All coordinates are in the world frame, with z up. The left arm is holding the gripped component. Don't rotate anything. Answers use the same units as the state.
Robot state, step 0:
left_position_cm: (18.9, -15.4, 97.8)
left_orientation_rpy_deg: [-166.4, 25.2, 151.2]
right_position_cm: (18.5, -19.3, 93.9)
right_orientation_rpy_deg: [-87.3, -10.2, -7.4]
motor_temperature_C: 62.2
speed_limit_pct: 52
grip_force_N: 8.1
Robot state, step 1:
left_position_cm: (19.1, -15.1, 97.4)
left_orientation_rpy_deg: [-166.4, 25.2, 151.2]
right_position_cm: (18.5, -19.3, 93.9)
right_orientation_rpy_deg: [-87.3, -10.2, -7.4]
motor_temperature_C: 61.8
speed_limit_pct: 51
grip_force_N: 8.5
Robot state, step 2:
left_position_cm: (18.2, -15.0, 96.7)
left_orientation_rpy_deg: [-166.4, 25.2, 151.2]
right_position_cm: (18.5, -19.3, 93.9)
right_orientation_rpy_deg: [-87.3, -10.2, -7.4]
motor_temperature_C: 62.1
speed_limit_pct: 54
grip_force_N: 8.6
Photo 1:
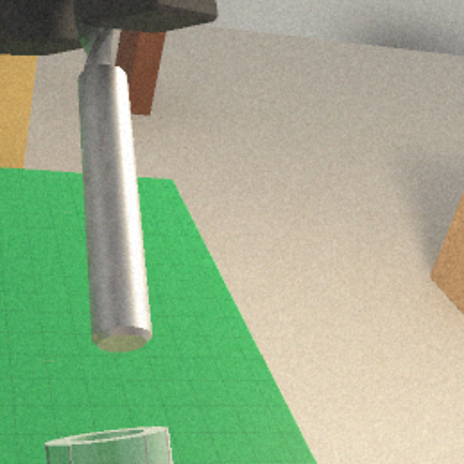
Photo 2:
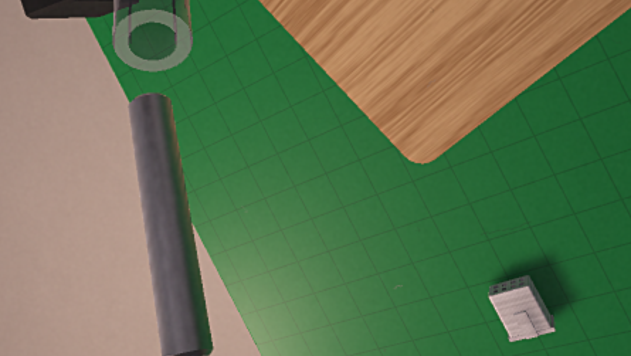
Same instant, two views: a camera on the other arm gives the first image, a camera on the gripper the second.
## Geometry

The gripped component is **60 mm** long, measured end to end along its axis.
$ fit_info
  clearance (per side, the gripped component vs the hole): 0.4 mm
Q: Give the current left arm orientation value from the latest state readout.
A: [-166.4, 25.2, 151.2]

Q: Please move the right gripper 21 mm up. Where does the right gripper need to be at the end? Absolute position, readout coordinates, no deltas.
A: (18.5, -19.3, 96.0)
